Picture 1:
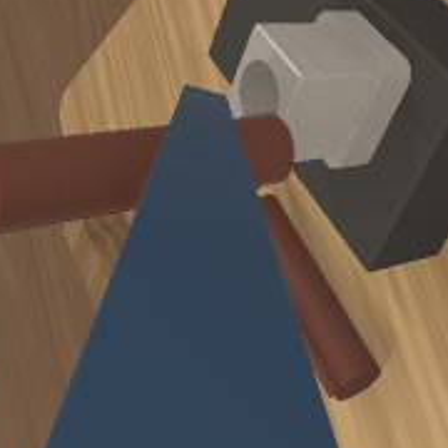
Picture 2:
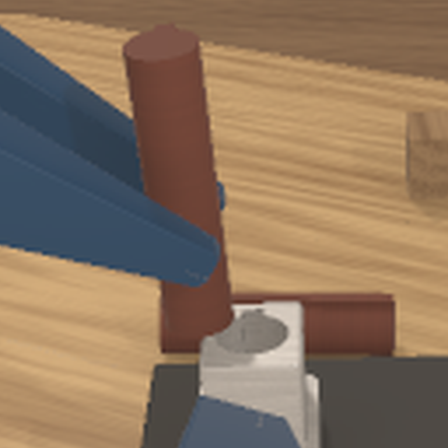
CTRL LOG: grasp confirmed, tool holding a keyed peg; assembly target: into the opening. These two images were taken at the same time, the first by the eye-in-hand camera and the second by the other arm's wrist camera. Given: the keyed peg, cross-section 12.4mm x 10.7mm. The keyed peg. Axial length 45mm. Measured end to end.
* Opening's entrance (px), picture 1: [258, 94]
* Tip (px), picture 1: [272, 148]
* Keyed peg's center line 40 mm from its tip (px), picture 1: [24, 182]
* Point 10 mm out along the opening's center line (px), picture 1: [205, 98]
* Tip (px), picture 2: [199, 318]
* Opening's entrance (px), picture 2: [251, 334]
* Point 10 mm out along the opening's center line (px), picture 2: [247, 276]
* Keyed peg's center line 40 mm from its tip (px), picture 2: [165, 77]
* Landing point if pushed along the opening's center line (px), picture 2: [200, 321]
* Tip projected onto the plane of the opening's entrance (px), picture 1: [274, 148]

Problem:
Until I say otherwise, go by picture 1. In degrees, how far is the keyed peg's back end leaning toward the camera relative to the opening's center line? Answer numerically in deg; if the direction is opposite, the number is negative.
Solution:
3

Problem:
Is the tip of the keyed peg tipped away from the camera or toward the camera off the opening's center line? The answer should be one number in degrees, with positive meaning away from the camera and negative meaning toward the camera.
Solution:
3

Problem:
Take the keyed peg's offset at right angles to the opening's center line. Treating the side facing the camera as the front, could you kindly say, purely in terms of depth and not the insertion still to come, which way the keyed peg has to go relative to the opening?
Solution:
Toward the back

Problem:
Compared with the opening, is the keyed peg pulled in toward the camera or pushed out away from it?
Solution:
Pulled in
